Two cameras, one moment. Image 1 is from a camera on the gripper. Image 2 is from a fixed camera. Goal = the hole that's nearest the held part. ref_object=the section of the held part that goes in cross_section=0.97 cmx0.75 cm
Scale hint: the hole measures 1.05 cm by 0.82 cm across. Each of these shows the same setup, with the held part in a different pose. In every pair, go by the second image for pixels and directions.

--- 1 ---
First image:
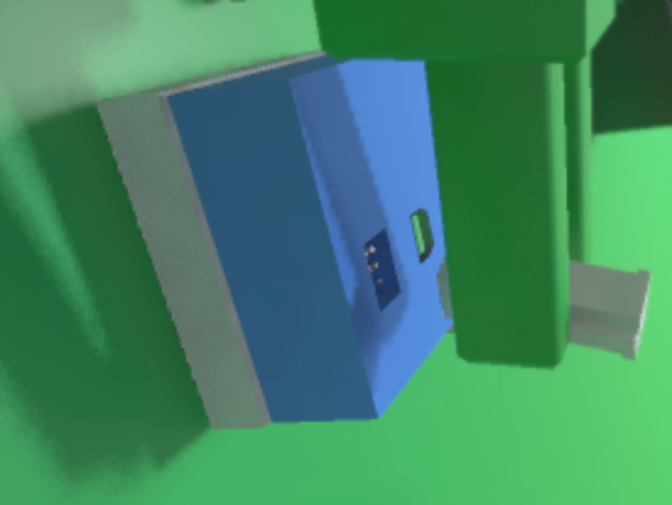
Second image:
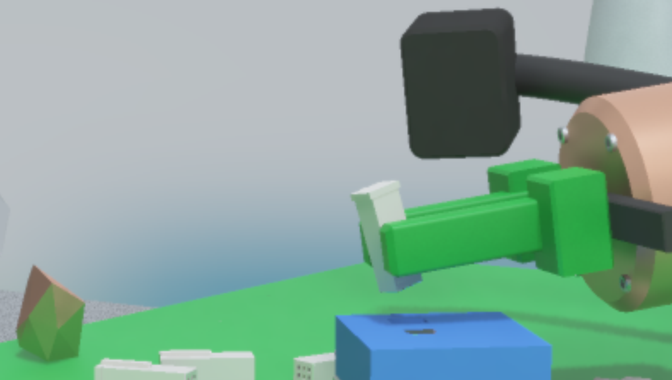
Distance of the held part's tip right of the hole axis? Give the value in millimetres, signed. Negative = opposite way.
-2.0

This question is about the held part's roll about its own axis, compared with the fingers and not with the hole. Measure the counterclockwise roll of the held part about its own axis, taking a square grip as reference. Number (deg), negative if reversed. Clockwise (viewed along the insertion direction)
25
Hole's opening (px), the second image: (407, 321)
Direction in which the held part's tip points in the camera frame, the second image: [0.29, 0.93, 0.20]

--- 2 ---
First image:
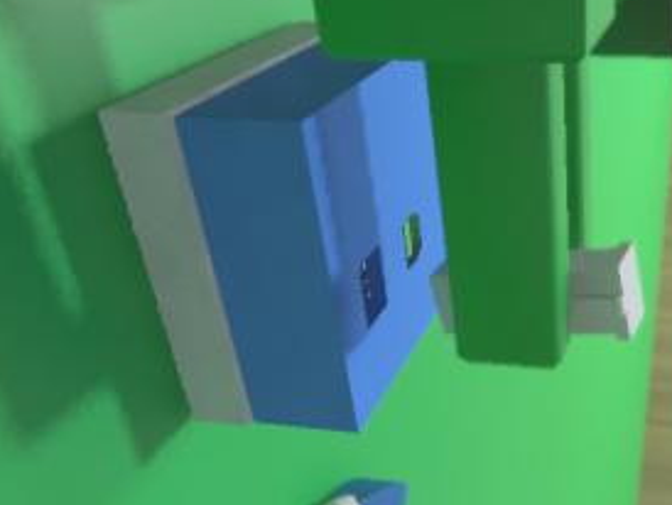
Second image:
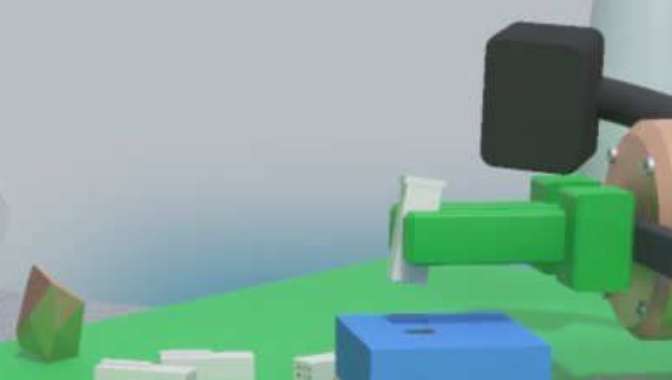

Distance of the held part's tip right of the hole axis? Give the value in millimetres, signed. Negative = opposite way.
-0.7

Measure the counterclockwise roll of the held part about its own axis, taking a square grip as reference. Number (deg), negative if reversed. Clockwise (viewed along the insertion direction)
-1
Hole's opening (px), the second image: (407, 321)
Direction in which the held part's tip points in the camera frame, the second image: [-0.14, 0.99, 0.08]

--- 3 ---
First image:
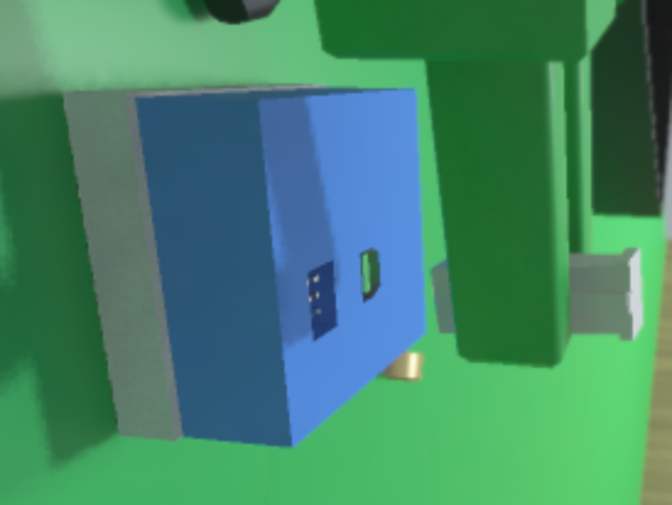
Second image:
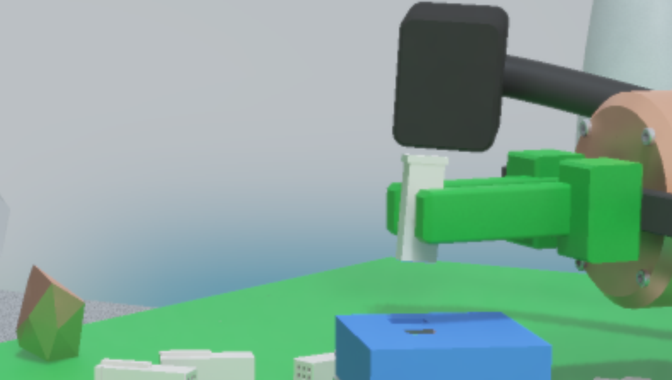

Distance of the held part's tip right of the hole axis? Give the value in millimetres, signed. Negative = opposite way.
1.8

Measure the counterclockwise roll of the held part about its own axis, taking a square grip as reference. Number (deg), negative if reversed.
-12
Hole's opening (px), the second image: (407, 321)
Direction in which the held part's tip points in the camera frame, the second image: [-0.06, 0.99, 0.14]
